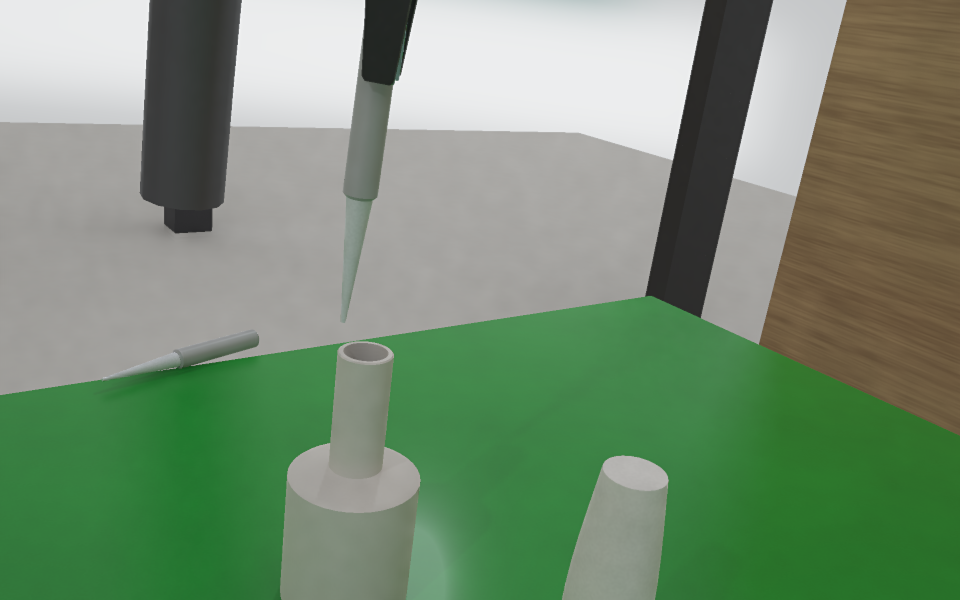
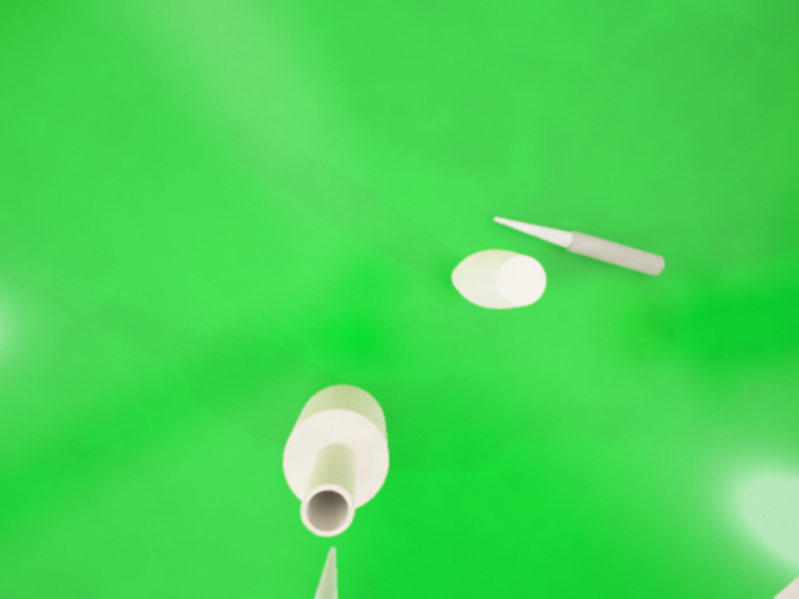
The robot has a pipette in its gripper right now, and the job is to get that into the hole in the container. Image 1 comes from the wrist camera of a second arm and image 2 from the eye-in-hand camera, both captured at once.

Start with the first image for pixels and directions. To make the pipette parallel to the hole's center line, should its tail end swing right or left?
Left
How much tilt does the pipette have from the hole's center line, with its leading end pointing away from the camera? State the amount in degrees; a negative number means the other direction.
1
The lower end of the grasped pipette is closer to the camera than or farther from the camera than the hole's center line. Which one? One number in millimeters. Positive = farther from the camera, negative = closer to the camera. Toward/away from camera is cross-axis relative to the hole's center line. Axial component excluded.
-1
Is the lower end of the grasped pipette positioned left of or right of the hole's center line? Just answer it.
Left
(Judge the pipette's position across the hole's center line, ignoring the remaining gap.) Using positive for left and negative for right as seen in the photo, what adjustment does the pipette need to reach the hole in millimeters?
-7 mm
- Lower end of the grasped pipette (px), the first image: [342, 321]
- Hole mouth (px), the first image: [366, 351]
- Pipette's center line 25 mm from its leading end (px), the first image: [354, 237]
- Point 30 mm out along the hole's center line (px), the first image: [375, 252]
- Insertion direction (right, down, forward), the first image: [-0.13, 0.93, 0.33]
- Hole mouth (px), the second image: [327, 510]
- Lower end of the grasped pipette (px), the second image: [332, 549]
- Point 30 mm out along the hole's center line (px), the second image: [317, 568]
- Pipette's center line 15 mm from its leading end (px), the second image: [328, 578]
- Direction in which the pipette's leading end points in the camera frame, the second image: [-0.07, 0.02, 1.00]
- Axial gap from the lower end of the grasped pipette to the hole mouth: 9 mm
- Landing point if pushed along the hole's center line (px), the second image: [335, 532]
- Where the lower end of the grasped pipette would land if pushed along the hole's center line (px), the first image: [340, 351]
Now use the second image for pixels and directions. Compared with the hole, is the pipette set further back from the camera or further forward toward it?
Further back
